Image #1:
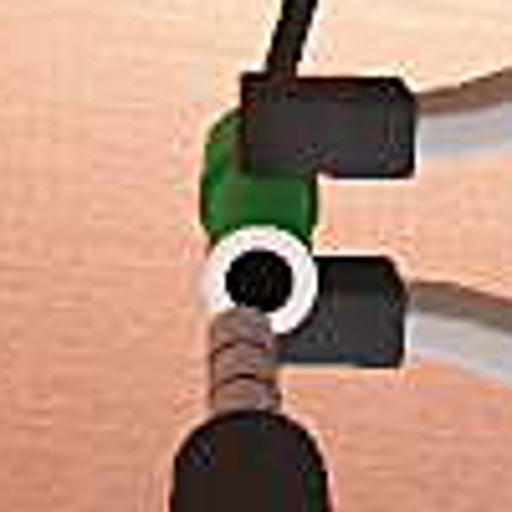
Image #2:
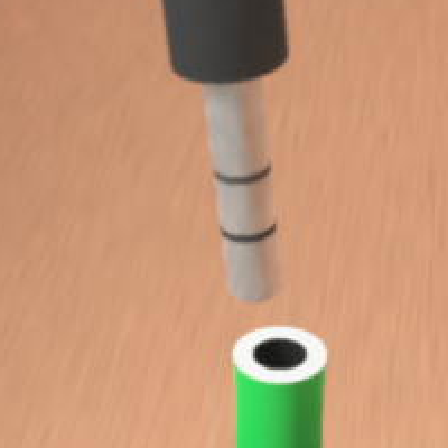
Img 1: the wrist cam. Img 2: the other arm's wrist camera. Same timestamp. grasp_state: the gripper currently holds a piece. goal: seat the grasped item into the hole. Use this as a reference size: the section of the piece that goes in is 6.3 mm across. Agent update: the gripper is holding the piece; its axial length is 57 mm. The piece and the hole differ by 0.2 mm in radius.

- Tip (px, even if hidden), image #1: (240,333)
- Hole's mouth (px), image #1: (259,281)
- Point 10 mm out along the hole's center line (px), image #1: (260,311)
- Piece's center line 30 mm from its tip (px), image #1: (248,479)
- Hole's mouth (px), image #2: (279,354)
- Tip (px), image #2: (256,292)
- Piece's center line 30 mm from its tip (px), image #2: (229,58)
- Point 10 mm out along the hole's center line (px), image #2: (280,283)
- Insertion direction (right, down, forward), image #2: [-0.01, 0.86, 0.52]
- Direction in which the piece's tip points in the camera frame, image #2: [0.09, 0.84, 0.54]
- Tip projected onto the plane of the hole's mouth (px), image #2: (256,345)
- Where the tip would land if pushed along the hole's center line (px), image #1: (240,309)
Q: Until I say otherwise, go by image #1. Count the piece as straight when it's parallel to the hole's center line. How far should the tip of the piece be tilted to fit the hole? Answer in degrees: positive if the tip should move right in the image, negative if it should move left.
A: +2°
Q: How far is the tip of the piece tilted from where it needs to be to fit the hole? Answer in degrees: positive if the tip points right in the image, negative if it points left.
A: -2°
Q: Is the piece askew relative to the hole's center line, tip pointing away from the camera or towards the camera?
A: Towards
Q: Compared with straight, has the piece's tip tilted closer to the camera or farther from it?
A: Closer to the camera.
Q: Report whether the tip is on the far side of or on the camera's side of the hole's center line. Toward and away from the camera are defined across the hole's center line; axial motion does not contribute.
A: Far side
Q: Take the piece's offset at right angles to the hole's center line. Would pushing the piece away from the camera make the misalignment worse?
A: Yes
